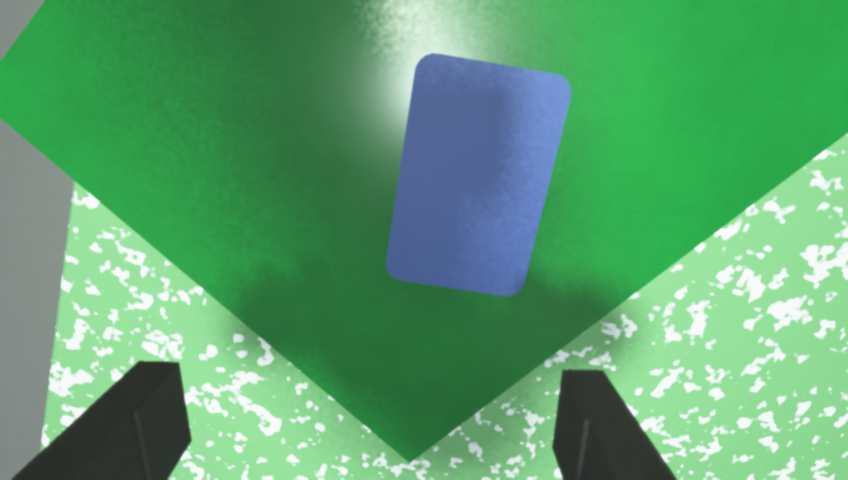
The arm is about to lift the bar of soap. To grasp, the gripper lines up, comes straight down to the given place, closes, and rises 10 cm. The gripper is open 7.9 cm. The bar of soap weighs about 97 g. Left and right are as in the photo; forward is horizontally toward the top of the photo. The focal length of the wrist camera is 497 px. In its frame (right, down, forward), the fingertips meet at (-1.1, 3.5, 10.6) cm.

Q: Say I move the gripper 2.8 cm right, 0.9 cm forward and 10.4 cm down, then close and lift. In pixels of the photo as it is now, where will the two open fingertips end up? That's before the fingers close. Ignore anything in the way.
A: (369, 221) and (563, 225)

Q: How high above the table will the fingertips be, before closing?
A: 1.5 cm

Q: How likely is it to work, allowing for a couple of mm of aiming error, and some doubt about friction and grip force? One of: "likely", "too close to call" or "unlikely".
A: likely

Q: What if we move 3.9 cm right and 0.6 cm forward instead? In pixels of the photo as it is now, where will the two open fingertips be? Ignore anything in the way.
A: (366, 378) and (744, 386)

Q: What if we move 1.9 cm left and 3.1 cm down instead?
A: (167, 329) and (457, 335)

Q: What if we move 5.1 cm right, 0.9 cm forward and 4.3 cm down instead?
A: (425, 281) and (697, 287)

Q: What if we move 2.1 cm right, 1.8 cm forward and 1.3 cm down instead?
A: (291, 297) and (639, 304)

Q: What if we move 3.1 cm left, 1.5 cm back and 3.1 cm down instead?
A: (135, 375) and (416, 381)
